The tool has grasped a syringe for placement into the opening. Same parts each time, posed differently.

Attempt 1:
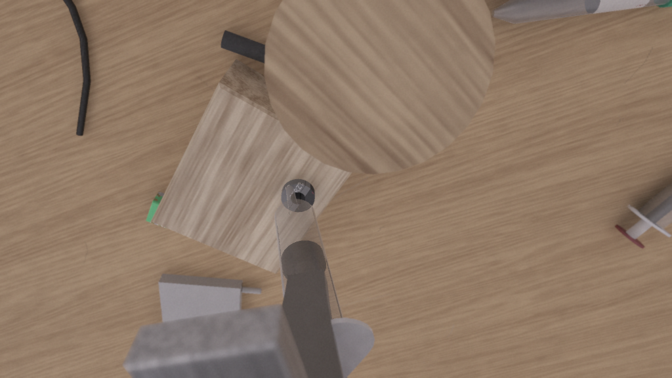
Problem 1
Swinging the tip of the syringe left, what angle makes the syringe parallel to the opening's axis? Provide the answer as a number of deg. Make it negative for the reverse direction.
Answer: -9
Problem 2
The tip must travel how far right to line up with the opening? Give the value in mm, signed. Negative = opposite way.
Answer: +4.4
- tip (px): (289, 188)
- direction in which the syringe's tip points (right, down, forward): [-0.20, -0.51, 0.84]

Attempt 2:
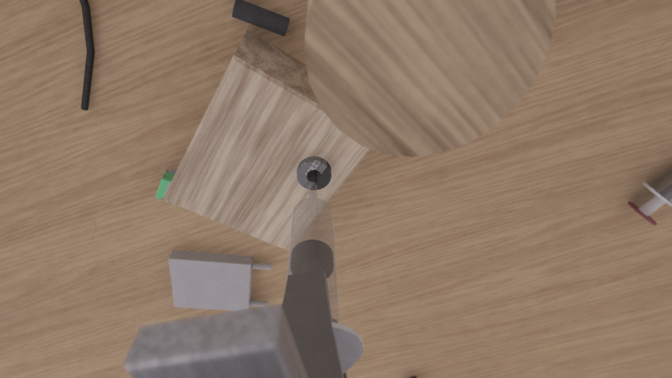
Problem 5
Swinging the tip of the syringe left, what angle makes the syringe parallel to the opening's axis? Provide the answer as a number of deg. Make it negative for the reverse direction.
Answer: 0
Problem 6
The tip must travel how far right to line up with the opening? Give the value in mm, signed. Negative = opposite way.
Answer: +0.6
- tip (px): (313, 186)
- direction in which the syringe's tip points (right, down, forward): [-0.04, -0.53, 0.85]

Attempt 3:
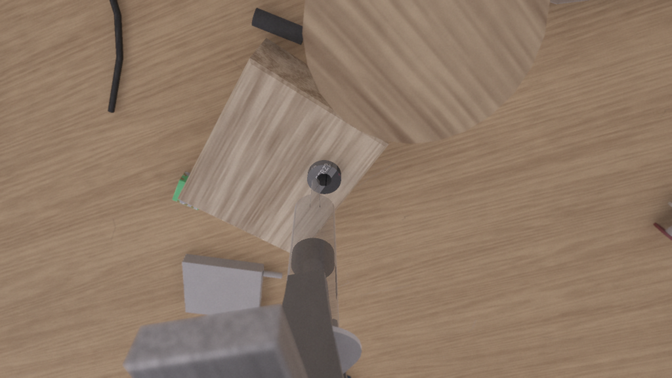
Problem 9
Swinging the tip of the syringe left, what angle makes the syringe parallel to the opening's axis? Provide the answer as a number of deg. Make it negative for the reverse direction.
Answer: -2
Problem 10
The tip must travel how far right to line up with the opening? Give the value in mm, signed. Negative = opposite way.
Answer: +3.9
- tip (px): (315, 181)
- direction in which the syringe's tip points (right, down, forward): [-0.02, -0.55, 0.83]

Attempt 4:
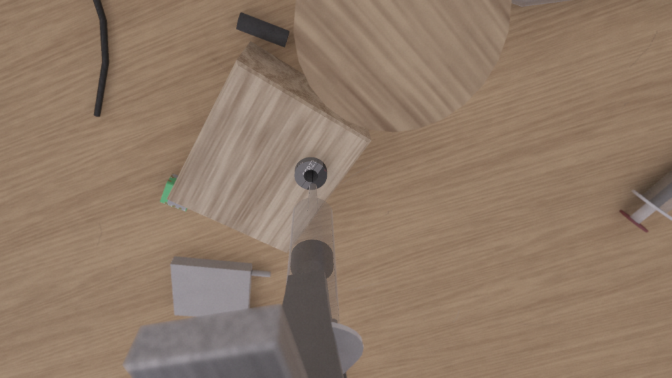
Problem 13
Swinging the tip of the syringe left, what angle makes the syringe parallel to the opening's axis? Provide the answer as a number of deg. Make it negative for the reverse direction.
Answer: 0
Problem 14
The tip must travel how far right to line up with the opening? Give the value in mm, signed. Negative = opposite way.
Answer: -1.2
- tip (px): (313, 186)
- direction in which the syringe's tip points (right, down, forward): [-0.04, -0.53, 0.85]

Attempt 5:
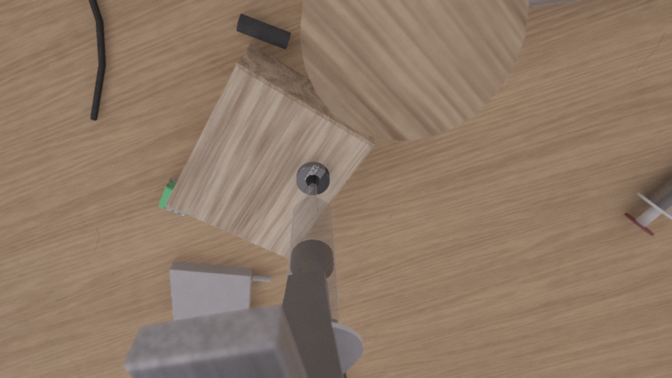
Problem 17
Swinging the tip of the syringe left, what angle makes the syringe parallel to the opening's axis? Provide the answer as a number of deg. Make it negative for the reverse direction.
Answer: 0
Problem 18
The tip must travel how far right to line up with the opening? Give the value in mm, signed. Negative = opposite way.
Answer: 0.0
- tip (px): (313, 186)
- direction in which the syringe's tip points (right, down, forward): [-0.04, -0.53, 0.85]

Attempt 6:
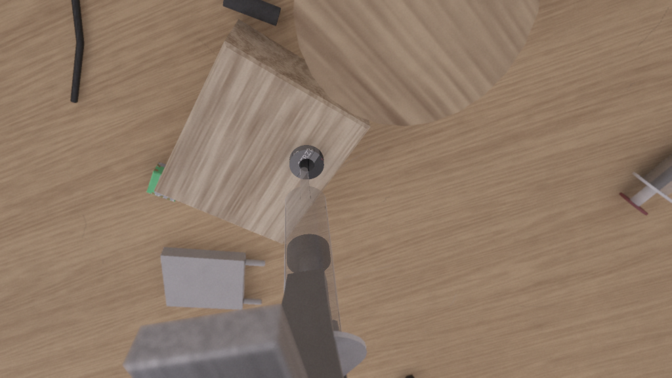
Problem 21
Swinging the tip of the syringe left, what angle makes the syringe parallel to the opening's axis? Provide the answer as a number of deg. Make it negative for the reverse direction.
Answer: -2
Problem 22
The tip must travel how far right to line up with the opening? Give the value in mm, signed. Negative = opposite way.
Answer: +1.3
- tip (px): (303, 170)
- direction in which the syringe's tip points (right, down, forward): [-0.10, -0.62, 0.78]

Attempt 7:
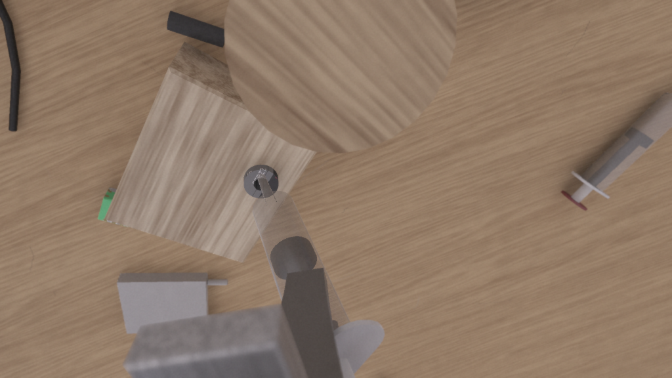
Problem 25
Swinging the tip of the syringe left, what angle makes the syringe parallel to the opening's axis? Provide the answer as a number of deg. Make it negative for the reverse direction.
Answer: -12
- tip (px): (261, 177)
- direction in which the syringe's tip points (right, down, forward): [-0.36, -0.57, 0.73]

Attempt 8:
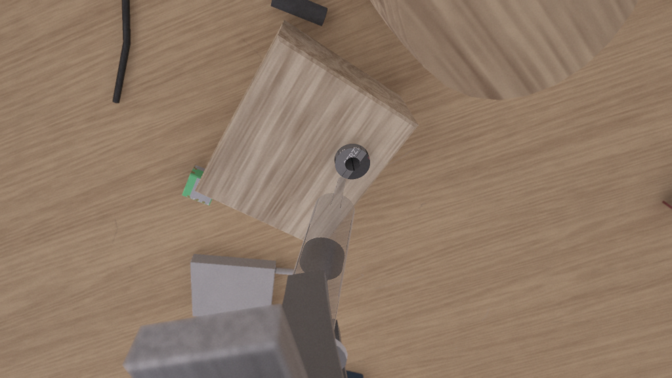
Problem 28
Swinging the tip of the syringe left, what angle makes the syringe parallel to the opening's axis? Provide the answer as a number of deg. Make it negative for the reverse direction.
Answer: +12
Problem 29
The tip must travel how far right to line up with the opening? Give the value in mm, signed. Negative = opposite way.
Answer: +6.2
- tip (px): (341, 180)
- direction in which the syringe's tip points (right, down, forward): [0.15, -0.56, 0.81]
